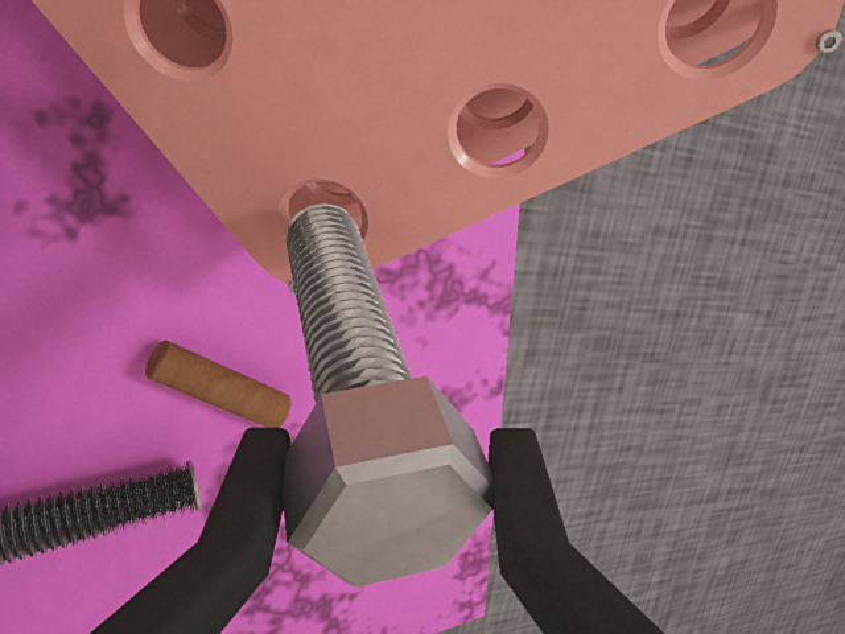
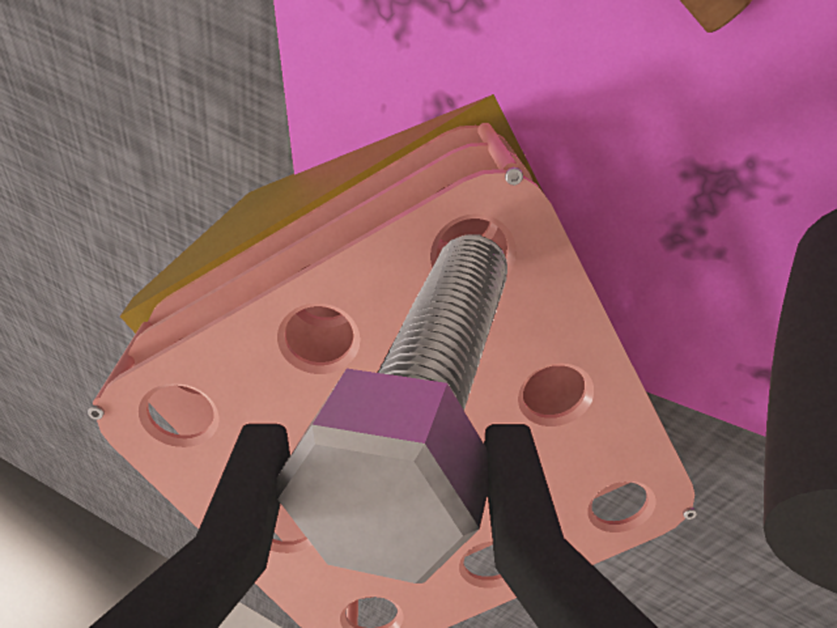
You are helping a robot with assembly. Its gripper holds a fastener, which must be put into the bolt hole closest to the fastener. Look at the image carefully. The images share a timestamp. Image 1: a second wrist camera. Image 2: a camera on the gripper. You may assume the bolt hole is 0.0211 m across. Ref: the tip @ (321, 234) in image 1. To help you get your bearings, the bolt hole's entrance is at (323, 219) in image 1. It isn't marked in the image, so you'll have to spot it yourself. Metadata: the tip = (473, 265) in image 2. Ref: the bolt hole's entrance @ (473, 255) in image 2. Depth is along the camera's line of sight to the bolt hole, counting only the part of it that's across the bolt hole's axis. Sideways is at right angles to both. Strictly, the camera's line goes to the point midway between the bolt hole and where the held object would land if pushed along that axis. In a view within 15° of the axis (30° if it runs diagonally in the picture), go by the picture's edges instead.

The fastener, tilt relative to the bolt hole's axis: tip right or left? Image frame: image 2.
right

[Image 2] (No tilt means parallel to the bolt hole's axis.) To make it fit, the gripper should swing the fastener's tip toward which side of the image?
Left
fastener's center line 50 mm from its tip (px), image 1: (353, 351)
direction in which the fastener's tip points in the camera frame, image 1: [-0.25, -0.59, 0.77]
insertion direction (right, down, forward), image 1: [0.06, -0.63, 0.77]
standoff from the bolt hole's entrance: 7.4 mm

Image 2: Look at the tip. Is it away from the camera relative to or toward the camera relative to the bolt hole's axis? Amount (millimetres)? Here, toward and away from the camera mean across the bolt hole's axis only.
toward, 0.3 mm

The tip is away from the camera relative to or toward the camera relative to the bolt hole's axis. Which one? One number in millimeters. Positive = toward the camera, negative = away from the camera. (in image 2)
0.3
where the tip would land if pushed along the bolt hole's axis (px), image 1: (326, 220)
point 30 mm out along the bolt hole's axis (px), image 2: (489, 302)
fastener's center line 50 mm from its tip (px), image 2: (432, 362)
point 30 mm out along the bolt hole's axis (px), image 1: (302, 284)

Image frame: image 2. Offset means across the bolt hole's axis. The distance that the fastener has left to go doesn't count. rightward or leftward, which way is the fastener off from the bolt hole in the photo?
leftward
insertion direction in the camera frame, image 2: [-0.06, -0.47, 0.88]
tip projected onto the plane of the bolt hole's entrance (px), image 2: (470, 255)
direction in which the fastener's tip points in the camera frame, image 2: [0.25, -0.48, 0.84]

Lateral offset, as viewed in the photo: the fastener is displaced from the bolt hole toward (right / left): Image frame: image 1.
Right

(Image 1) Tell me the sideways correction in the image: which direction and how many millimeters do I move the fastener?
Left, 0.8 mm
